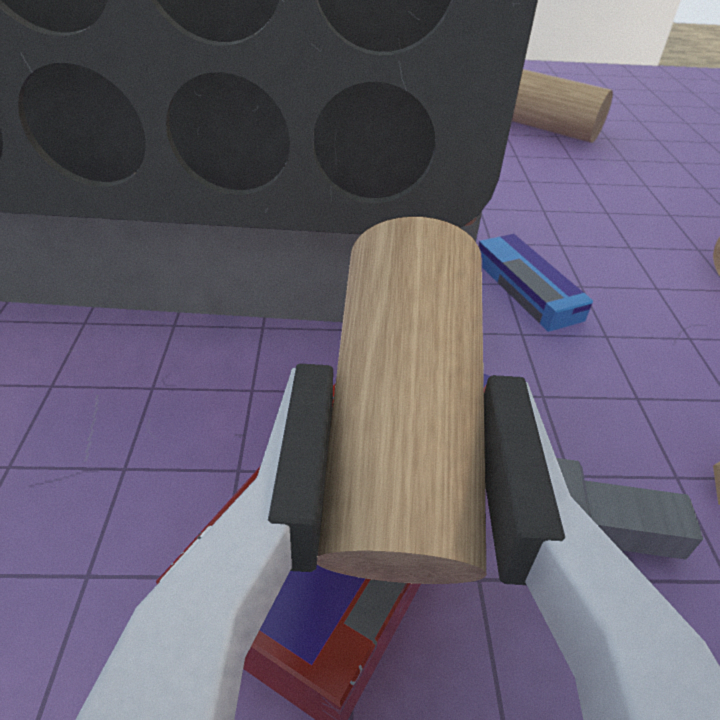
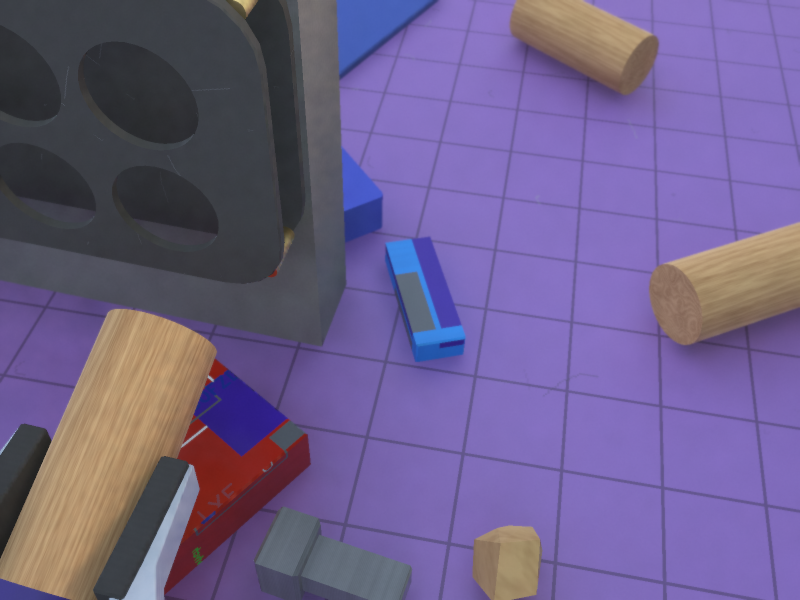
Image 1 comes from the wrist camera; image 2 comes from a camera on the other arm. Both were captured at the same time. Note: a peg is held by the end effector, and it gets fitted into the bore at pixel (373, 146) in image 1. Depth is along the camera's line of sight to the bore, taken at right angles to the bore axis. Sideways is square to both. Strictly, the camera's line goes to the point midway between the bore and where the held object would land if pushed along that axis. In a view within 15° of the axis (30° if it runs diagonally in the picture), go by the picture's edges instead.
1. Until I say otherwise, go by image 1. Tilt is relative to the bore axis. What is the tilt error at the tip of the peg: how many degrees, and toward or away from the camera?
18° toward the camera
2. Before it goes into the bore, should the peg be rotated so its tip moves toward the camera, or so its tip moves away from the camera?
It should be rotated so its tip moves away from the camera.
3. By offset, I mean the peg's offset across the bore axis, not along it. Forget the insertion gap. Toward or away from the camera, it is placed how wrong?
Too far away from the camera
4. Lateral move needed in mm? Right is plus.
-9 mm
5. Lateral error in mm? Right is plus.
9 mm
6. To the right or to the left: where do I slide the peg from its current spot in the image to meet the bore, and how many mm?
To the left, 9 mm
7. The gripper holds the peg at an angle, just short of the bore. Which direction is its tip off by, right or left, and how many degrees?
Right, 3 degrees
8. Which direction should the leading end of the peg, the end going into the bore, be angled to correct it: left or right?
left
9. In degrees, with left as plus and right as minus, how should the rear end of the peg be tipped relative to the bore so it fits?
-3°
